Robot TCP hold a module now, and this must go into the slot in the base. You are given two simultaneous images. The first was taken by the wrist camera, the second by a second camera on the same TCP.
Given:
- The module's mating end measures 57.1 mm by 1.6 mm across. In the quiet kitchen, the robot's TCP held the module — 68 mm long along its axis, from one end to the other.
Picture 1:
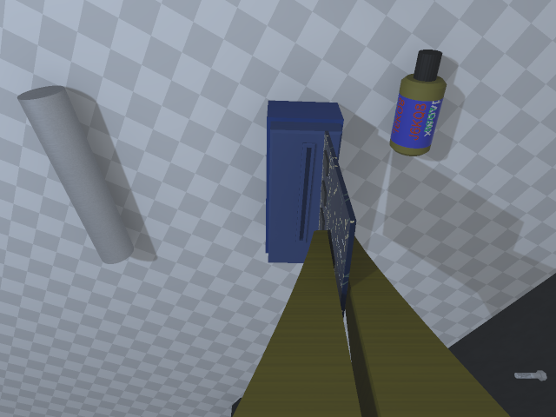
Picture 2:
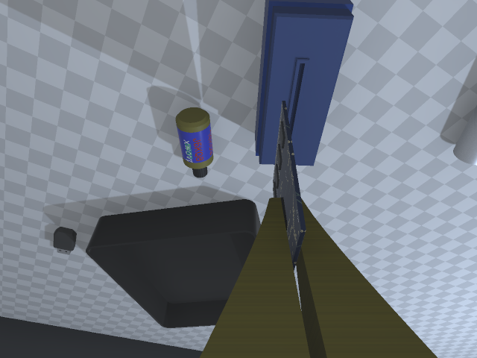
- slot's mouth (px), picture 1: [304, 198]
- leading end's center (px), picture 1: [322, 188]
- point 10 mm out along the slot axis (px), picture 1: [306, 209]
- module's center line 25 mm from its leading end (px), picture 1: [328, 218]
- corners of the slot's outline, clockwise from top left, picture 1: [306, 147], [311, 148], [303, 240], [299, 240]
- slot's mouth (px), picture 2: [293, 116]
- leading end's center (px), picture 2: [278, 145]
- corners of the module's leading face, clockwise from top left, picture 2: [281, 101], [285, 101], [275, 180], [272, 180]
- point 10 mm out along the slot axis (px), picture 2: [295, 128]
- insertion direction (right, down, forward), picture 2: [0.01, -0.70, 0.72]
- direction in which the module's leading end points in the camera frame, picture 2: [0.00, -0.74, 0.67]
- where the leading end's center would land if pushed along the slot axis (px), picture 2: [276, 135]
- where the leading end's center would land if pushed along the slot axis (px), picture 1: [320, 178]
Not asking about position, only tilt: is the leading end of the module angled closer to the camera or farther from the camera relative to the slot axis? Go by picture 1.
farther
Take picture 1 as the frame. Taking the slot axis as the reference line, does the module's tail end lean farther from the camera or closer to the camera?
closer
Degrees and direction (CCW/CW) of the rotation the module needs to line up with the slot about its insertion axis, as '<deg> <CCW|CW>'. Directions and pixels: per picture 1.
2 CW
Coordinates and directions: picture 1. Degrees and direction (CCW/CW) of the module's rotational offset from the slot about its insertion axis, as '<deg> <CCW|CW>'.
2 CCW
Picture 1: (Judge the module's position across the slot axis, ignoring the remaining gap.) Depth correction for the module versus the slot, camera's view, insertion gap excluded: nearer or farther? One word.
farther
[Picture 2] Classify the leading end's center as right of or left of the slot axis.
left
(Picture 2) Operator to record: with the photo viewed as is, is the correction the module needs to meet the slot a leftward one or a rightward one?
Rightward
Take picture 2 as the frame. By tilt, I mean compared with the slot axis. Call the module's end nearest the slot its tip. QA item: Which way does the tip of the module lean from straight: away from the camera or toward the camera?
The tip leans 4° toward the camera.
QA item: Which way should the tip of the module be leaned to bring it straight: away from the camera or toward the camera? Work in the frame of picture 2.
The tip should be leaned 4° away from the camera.
